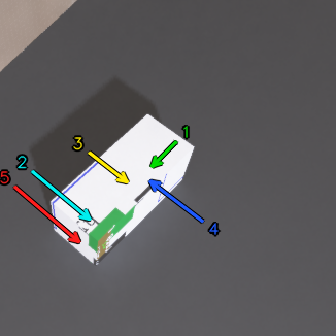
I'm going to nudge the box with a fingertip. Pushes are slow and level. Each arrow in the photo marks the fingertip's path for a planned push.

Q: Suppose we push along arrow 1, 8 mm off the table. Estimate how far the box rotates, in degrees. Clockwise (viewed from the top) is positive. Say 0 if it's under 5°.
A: 0
